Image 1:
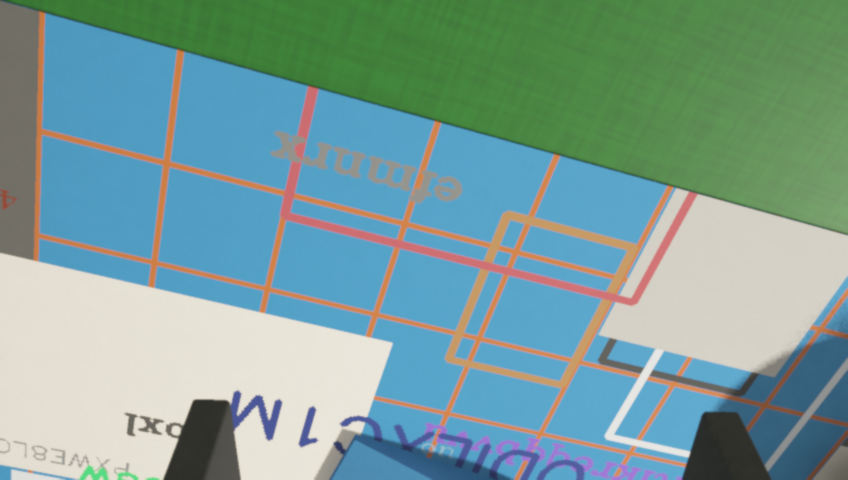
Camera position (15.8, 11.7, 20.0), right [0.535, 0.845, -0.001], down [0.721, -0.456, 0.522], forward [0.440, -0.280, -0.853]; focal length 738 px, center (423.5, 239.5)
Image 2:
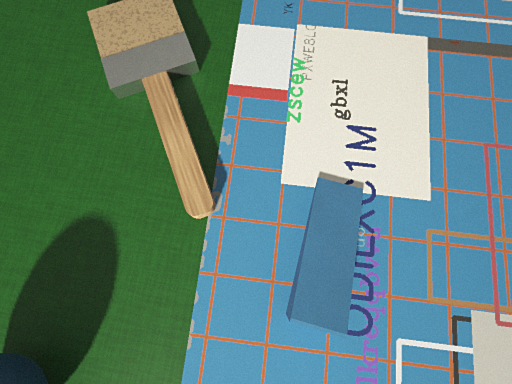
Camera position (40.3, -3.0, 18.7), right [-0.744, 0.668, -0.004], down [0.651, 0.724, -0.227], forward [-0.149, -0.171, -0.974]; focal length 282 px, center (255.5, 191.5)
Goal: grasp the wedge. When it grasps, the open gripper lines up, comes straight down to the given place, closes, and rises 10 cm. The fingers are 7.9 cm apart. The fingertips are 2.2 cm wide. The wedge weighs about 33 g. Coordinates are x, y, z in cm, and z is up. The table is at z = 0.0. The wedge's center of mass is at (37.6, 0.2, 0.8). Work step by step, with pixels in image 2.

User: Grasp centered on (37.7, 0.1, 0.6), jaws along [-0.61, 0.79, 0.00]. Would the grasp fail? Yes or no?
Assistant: Open fingertips: (259, 254) and (385, 278)
Their height above the table: 0.6 cm
Way in: clear.
The fingers overlap it by 1.3 cm from their tips.
Width at the pads: 3.2 cm
Once gripped, the pads press on it head-on.
Weight: about 33 g
Center of mass: (324, 267), 0.0 cm horizontally from the middle of where it's gripped
The pads can hold that.
Answer: No
